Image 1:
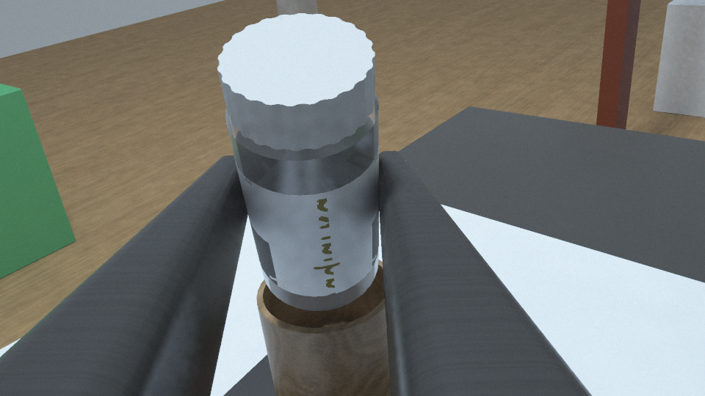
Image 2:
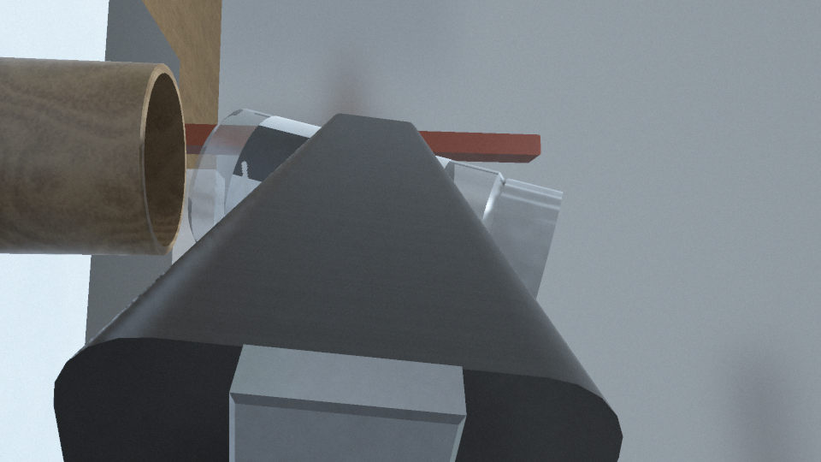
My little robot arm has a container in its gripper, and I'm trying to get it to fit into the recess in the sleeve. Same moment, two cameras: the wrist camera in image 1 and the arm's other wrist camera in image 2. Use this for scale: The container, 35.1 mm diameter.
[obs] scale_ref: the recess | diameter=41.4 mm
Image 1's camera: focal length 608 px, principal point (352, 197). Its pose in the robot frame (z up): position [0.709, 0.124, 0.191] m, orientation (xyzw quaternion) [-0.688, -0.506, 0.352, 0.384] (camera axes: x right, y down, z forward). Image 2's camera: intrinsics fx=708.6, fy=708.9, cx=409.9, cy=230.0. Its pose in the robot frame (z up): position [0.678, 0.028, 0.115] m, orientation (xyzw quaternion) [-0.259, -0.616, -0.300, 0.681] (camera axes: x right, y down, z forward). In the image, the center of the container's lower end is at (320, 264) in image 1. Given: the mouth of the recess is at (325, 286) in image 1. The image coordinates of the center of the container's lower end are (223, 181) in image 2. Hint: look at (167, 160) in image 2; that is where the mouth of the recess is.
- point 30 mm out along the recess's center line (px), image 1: (314, 206)
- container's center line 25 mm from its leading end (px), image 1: (314, 210)
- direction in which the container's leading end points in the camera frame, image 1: [0.03, 0.67, 0.74]
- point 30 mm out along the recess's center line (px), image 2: (293, 163)
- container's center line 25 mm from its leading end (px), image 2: (323, 208)
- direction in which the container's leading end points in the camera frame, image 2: [-0.95, -0.26, 0.16]
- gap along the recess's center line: 14.4 mm
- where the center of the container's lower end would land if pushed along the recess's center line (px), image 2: (159, 179)
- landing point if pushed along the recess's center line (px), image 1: (326, 302)

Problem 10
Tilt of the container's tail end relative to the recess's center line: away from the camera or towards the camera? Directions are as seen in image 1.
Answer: towards

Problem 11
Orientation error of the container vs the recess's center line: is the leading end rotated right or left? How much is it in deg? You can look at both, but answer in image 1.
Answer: 0.9° left

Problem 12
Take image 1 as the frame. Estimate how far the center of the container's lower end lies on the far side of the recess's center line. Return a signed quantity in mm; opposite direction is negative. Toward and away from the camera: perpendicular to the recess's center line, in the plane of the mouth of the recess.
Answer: -8.6

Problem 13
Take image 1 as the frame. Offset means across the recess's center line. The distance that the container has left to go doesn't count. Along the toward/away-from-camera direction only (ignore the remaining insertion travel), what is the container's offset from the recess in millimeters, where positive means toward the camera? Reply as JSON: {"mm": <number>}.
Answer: {"mm": 8.6}
